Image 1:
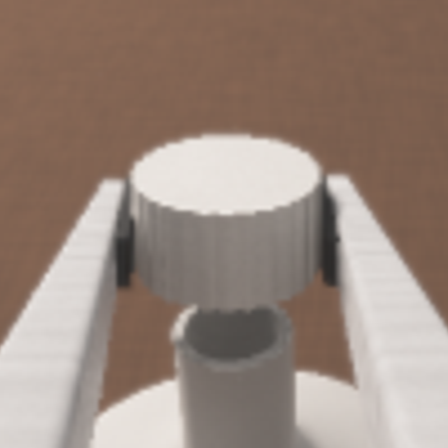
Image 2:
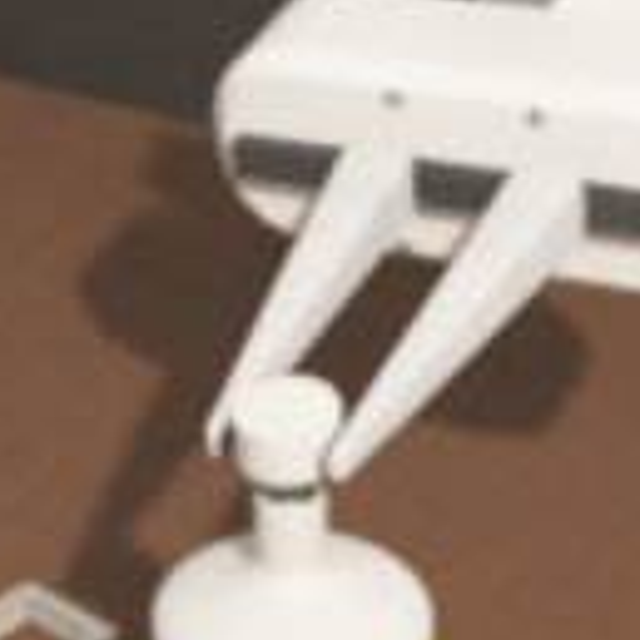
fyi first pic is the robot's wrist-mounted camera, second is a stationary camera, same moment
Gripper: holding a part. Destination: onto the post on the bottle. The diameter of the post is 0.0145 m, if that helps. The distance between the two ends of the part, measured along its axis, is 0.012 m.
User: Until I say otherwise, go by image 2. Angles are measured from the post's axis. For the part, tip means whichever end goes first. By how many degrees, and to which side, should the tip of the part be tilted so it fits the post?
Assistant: 4° to the left

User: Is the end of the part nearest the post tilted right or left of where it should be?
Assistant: right

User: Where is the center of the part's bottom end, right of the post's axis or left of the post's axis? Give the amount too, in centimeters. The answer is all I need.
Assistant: 0.0 cm

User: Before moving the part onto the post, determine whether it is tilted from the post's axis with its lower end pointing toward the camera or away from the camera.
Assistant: Away

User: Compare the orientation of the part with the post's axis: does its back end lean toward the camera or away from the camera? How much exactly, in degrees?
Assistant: Toward, 4°
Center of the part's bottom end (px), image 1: [227, 262]
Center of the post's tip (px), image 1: [232, 328]
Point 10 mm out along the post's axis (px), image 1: [228, 257]
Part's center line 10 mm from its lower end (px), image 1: [226, 184]
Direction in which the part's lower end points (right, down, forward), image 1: [0.02, 0.96, 0.29]
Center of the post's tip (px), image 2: [290, 491]
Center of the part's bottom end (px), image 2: [289, 453]
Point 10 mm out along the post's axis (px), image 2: [289, 450]
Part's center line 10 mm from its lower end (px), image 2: [285, 413]
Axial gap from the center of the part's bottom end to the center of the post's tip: 0.9 cm
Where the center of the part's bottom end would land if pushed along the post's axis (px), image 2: [290, 491]
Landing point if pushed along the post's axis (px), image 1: [231, 327]
